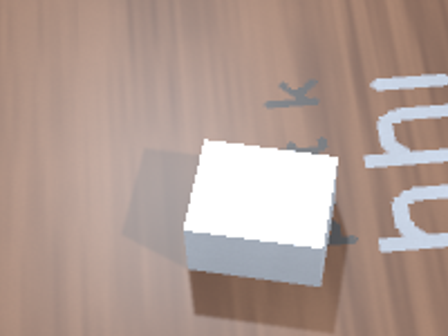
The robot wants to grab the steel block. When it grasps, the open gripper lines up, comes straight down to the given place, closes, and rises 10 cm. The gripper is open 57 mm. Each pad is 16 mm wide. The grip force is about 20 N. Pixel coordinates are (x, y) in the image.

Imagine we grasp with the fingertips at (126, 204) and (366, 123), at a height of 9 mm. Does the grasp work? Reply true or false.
false
